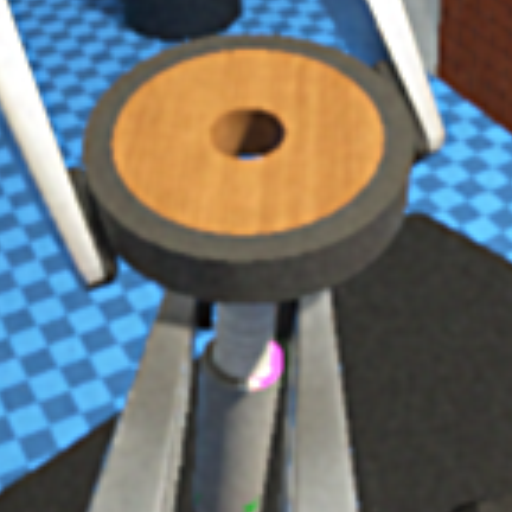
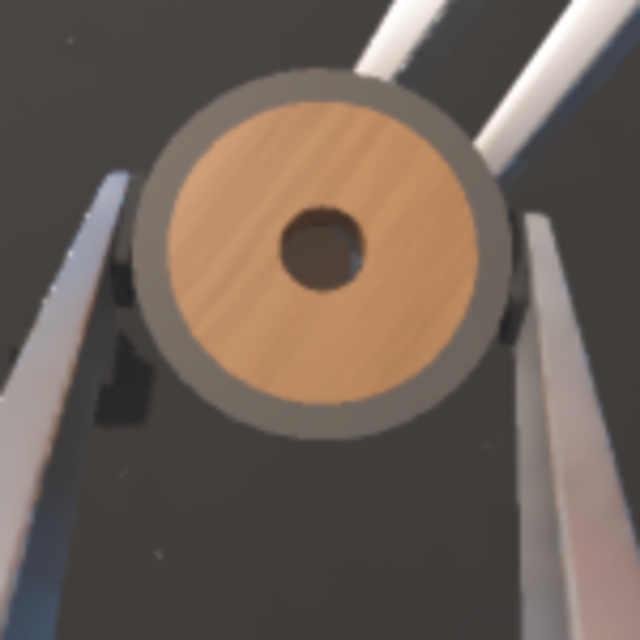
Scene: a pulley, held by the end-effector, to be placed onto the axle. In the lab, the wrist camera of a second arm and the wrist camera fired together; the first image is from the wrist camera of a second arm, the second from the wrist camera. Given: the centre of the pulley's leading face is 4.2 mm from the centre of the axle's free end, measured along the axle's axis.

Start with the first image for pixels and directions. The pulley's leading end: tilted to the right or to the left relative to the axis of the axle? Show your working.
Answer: Leading end at (249, 181)
10 mm back along its center line: (247, 130)
If it were straight, that would be at (255, 126)
The difference has a component of 7.4 px to the left
At about 7.17 px/mm, that's 7.4 / 7.17 = 1.0 mm
Its back end leans asin(1.0 / 10) = 6° that way, so its leading end points to the right
Final answer: right
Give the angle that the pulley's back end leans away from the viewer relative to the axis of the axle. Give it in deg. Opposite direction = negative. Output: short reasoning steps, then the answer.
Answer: If it were straight, the pulley would be seen about 51° from end-on
It's seen about 45° from end-on
Its back end leans 51 - 45 = 6° toward the viewer, so its leading end points away from the viewer
Final answer: -6
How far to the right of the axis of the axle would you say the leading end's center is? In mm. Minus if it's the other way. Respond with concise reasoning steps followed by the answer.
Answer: Leading end at (249, 181), axle at (258, 205)
Gap along the axis ≈ 4.2 mm
Pushed straight on, it lands at (247, 203)
Its miss has a component of 11.3 px to the left
Scale that way ≈ 6.74 px/mm
Offset = 11.3 / 6.74 = 1.7 mm
Final answer: -1.7
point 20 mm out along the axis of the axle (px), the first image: (271, 94)
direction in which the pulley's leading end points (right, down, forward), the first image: [-0.04, 0.76, 0.65]
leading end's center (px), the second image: (321, 263)
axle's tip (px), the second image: (316, 260)
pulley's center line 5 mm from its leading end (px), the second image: (322, 256)
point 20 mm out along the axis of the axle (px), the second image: (292, 232)
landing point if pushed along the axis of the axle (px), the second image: (325, 268)
